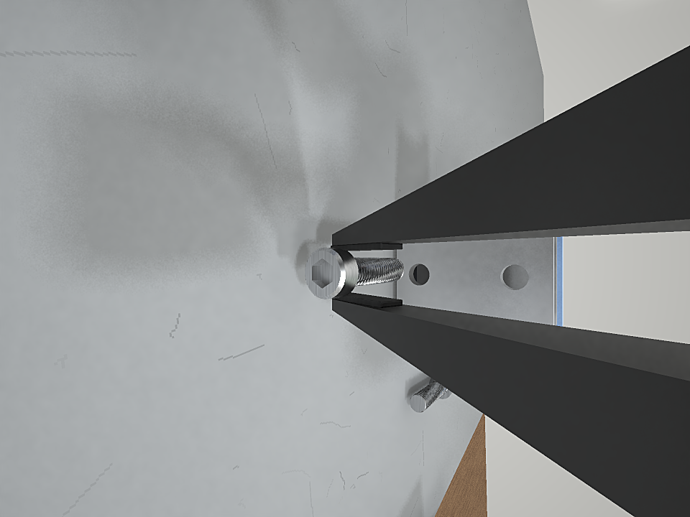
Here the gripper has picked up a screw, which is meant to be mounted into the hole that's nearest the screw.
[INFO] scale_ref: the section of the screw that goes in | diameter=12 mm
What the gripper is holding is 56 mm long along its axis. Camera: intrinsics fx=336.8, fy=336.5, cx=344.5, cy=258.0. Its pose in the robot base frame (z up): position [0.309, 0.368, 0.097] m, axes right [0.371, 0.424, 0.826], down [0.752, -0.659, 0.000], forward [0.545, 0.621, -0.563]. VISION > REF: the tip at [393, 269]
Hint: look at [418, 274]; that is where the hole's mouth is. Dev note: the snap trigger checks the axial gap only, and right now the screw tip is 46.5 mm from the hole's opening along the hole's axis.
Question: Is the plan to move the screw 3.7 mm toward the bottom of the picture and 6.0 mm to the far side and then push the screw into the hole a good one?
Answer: Yes. It's already straight, so go ahead.

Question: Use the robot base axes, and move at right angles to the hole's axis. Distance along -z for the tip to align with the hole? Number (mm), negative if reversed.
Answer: 5.6

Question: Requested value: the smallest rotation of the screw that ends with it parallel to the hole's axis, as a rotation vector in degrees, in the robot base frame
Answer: [0, 0, 0]

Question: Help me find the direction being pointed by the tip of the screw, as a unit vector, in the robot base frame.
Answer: [0.66, 0.75, 0.01]

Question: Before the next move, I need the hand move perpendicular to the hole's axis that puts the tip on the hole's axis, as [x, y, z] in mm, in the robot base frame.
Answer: [3.3, -2.9, -5.6]
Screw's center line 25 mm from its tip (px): [367, 271]
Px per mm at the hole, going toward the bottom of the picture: 1.6
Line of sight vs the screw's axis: 27 degrees
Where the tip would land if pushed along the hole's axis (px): [427, 267]
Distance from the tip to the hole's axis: 7.1 mm
